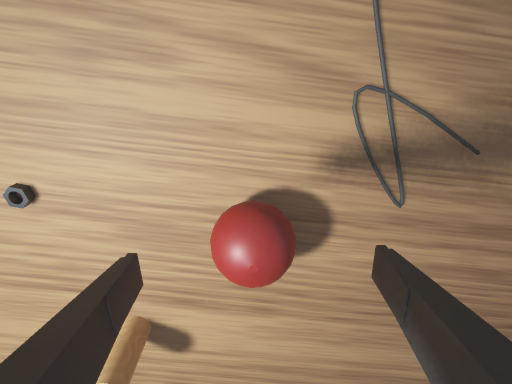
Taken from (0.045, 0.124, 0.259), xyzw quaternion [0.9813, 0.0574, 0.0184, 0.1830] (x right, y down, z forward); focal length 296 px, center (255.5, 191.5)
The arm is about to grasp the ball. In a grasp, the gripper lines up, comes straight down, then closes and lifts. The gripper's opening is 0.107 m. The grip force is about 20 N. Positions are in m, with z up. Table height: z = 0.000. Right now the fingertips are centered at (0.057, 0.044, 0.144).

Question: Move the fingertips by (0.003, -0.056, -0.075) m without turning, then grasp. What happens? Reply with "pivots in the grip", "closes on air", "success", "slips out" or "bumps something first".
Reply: slips out

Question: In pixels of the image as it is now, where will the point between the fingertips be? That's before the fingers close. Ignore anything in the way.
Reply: (249, 269)

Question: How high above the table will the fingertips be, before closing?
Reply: 0.069 m
